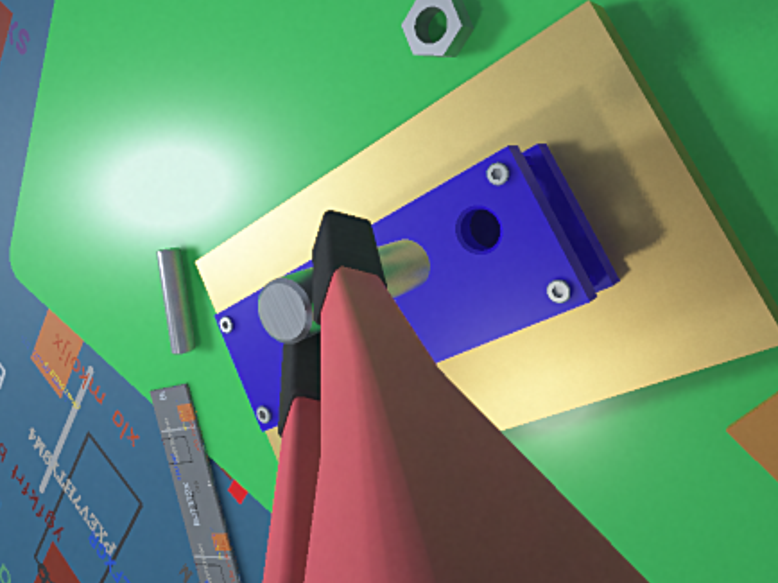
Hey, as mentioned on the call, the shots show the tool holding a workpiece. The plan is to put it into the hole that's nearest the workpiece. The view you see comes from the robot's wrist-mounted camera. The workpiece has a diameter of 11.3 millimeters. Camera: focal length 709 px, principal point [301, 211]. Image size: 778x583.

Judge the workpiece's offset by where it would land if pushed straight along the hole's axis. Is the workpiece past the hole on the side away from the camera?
No
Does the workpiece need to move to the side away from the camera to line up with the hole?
Yes
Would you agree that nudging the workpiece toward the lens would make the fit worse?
Yes
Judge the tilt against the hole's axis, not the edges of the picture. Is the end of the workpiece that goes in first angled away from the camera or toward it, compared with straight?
away
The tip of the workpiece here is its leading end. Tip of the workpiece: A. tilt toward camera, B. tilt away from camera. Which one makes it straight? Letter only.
A
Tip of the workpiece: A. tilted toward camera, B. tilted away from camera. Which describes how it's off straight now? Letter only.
B
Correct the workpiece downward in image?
No
